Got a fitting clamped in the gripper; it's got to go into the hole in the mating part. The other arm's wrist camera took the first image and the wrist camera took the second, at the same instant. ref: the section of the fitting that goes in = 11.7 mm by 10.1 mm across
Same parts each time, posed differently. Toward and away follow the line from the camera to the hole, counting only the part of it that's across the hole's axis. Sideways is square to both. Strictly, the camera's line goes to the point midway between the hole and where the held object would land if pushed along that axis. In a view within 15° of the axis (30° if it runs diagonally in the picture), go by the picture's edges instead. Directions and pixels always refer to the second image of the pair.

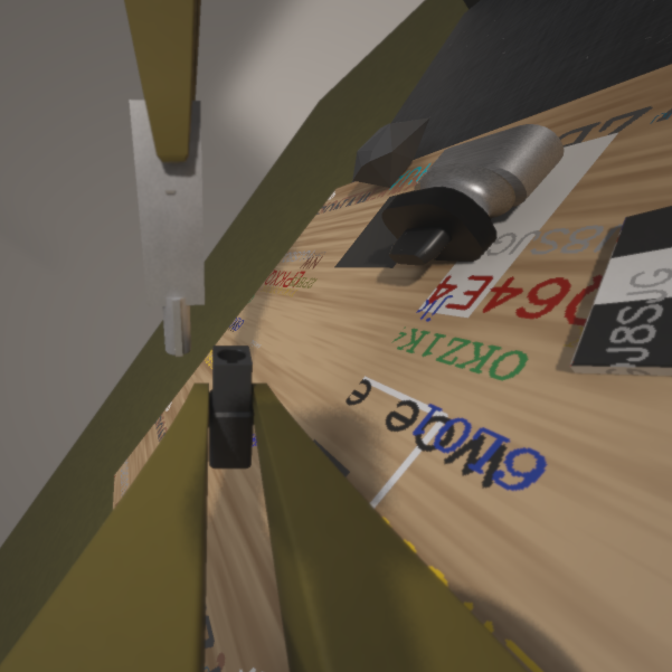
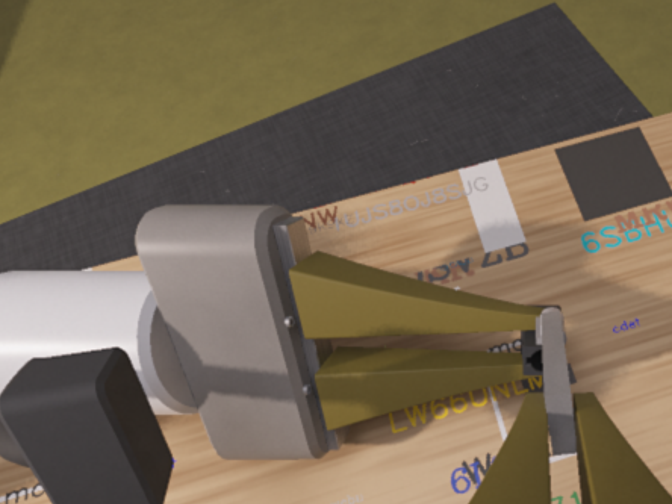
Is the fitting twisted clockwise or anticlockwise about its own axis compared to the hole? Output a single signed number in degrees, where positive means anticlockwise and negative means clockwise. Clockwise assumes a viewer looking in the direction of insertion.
7
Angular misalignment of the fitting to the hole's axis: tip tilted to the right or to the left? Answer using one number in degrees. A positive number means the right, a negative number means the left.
0
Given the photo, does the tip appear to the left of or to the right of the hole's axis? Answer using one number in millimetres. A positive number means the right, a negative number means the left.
4.8
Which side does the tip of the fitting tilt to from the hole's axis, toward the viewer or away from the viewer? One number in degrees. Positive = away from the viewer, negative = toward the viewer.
1

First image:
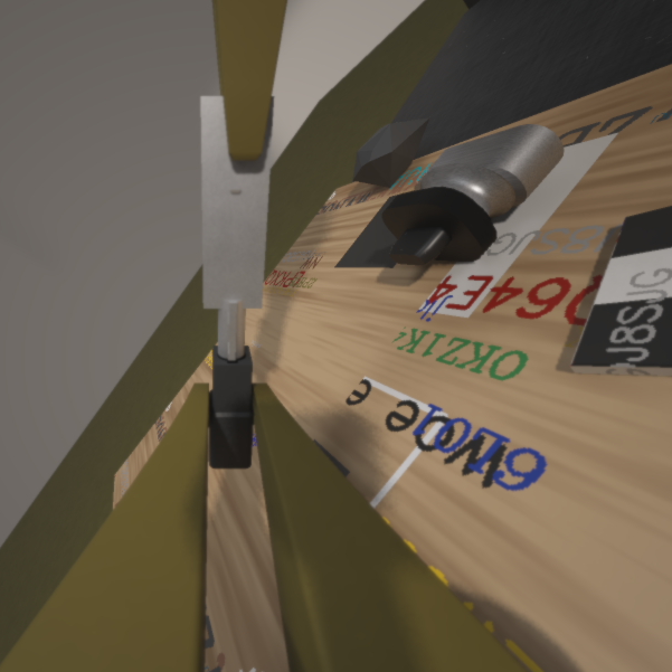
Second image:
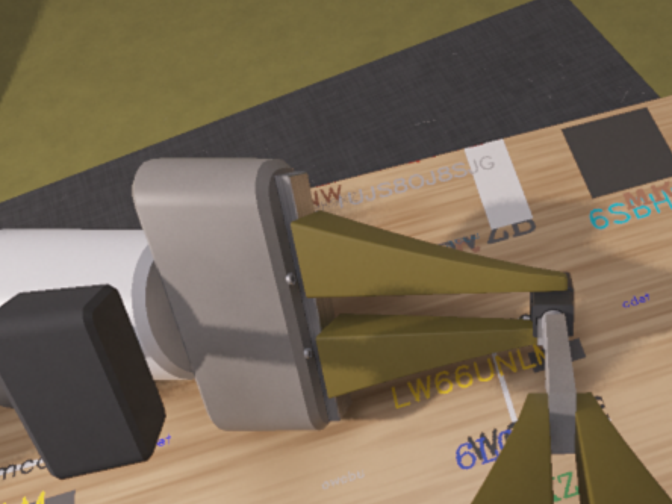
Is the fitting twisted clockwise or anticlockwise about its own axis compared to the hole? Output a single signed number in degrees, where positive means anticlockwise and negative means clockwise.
0
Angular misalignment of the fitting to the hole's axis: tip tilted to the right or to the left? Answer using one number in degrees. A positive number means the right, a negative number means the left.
0
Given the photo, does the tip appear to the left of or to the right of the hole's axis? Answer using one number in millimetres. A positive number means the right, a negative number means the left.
0.0
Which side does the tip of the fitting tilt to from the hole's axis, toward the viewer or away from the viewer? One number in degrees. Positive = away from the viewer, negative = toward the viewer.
0

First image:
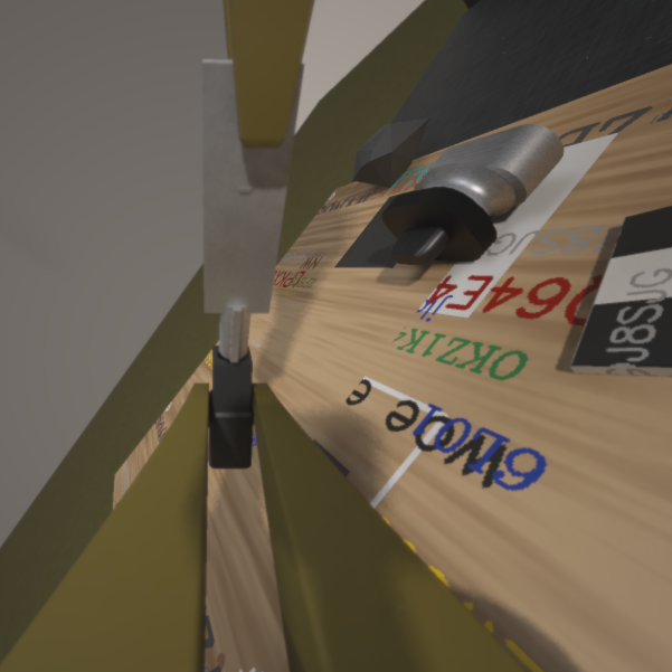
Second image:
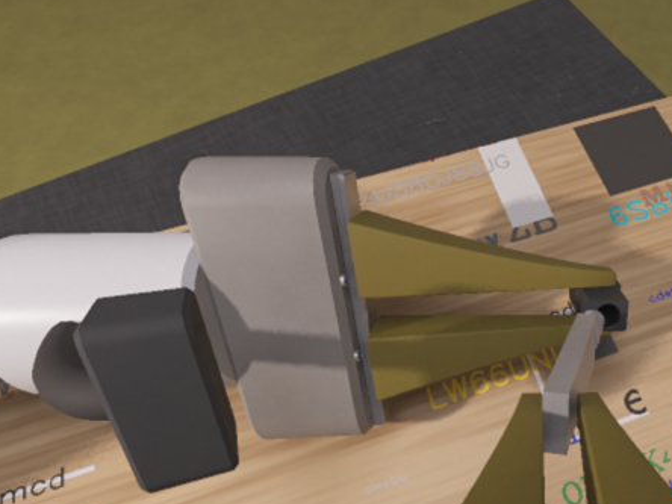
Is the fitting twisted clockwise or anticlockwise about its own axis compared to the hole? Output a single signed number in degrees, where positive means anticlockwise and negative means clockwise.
0
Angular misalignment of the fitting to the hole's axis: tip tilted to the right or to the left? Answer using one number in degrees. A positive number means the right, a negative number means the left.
16
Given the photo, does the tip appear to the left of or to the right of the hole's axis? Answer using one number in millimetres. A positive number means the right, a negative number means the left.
-6.6

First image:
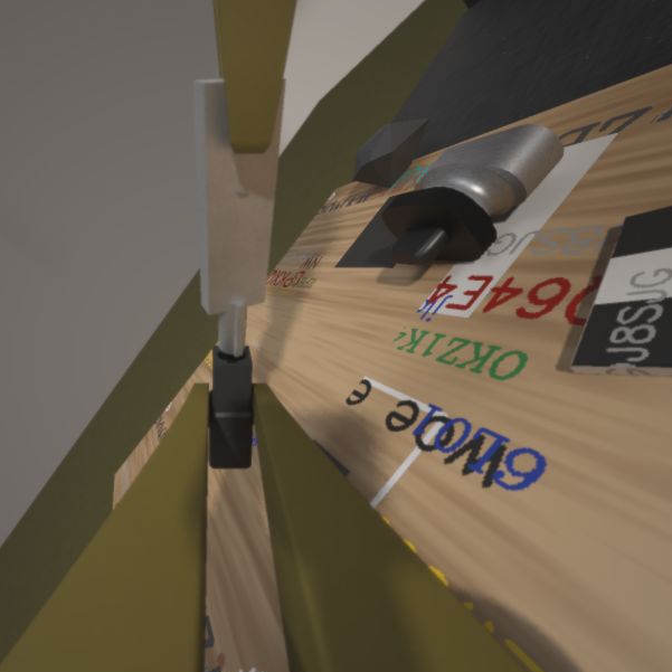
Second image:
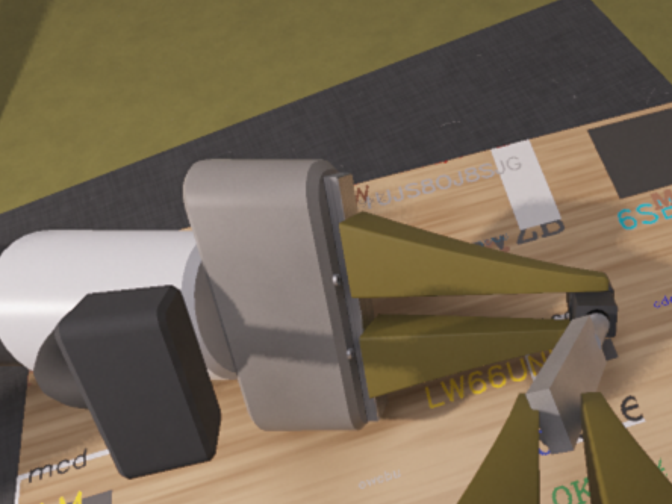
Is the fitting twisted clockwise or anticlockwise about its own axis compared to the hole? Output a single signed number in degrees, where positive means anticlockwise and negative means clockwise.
21
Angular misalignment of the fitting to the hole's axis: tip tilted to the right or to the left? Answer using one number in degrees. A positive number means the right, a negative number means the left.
15
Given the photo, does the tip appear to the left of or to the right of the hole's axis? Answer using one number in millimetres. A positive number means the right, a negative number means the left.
0.1
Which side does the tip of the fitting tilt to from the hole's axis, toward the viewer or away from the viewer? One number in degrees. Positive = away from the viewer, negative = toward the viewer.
6

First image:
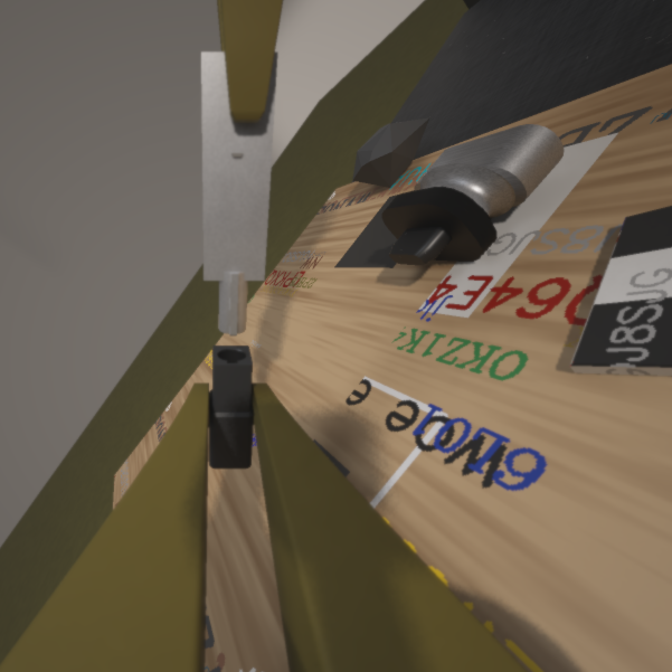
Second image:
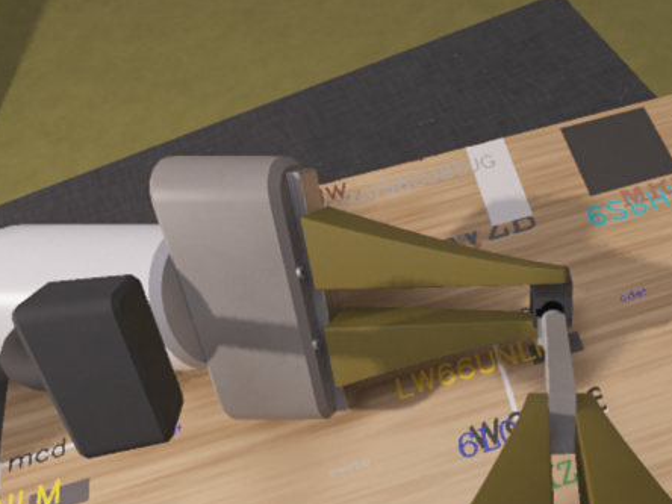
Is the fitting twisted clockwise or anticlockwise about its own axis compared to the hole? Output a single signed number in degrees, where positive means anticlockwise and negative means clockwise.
0
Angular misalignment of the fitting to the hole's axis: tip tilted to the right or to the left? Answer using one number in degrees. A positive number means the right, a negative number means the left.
0
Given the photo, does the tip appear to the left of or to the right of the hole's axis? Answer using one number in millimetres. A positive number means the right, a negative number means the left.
0.0
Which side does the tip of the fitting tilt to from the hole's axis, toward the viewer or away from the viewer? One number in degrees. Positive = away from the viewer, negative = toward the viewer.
0

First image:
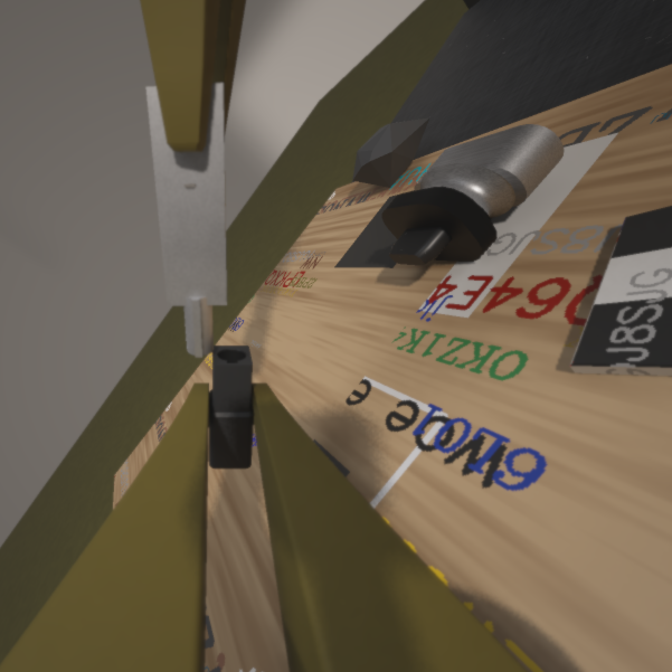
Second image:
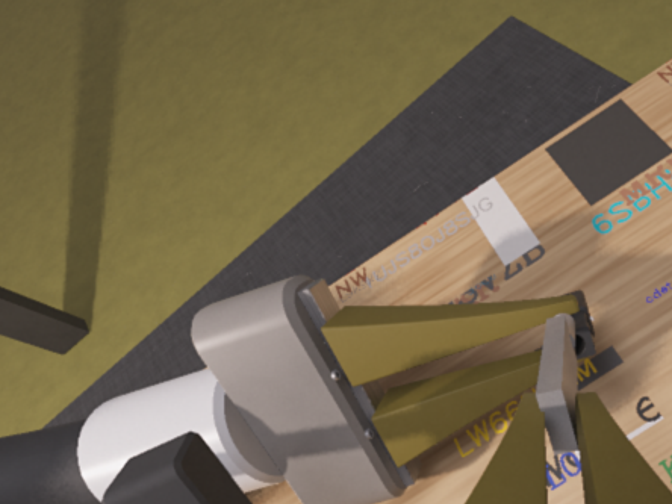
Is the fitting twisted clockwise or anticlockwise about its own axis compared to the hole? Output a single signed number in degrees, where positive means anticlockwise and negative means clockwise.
-3
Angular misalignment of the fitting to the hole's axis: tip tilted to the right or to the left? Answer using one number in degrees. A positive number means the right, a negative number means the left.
3
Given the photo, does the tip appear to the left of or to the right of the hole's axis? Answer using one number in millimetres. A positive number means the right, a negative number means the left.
-3.1
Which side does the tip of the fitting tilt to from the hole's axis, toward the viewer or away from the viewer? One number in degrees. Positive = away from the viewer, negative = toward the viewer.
1
